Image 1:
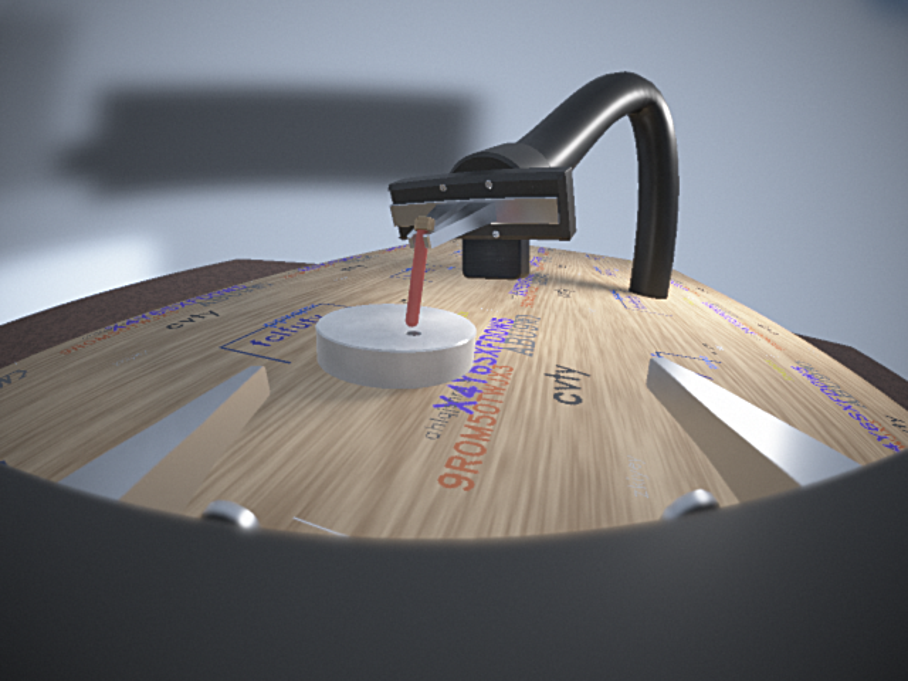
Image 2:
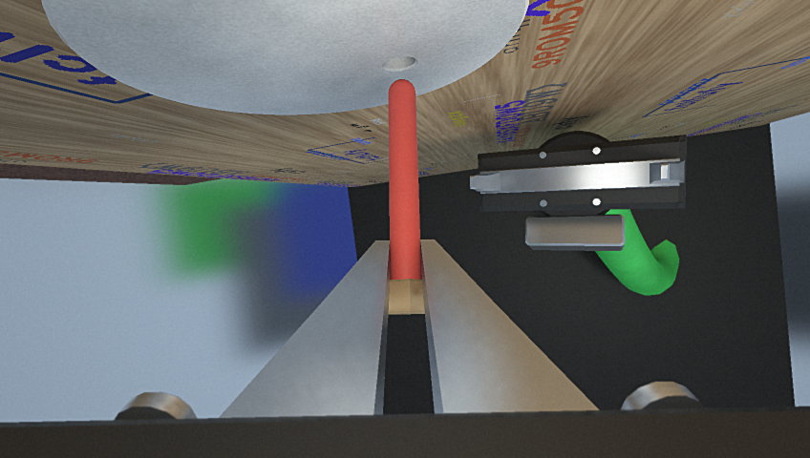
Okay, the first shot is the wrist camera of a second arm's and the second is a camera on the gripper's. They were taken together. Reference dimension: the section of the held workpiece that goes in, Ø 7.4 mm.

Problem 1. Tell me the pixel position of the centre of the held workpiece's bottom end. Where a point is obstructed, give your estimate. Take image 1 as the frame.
(411, 327)
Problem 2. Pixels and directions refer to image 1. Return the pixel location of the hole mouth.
(413, 333)
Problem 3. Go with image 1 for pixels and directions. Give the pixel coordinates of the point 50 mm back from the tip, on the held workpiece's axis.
(422, 237)
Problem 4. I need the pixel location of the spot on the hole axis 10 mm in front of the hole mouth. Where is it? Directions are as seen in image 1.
(414, 315)
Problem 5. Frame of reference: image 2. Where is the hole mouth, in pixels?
(399, 64)
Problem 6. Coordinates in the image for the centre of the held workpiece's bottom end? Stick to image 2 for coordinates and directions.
(401, 82)
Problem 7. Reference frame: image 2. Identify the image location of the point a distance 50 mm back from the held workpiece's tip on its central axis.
(405, 266)
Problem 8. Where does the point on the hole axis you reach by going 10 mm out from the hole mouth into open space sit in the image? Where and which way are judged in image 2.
(404, 102)
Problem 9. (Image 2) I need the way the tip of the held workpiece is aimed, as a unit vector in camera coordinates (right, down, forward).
[-0.02, -0.97, 0.25]
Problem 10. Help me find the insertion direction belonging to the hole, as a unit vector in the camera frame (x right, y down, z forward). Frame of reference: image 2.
[-0.13, -0.99, -0.04]
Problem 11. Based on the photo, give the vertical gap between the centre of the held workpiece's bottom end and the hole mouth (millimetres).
3.9 mm
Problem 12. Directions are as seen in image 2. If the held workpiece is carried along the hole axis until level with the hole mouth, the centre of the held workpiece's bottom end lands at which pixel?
(399, 67)
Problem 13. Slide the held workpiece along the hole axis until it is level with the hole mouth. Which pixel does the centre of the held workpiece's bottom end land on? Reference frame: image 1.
(410, 334)
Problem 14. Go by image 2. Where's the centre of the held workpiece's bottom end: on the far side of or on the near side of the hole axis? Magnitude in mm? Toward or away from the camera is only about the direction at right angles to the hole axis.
Far side, 2.2 mm
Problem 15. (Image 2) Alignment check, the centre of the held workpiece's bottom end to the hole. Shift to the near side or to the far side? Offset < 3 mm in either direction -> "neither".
neither
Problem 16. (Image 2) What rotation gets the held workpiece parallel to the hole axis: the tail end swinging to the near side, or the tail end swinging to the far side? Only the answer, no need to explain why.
Far side
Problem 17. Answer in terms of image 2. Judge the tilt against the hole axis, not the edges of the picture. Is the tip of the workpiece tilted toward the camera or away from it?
away
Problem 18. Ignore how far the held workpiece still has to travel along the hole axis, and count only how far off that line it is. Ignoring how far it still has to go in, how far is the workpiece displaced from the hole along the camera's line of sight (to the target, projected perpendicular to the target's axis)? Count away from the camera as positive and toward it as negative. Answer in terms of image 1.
-1.8 mm
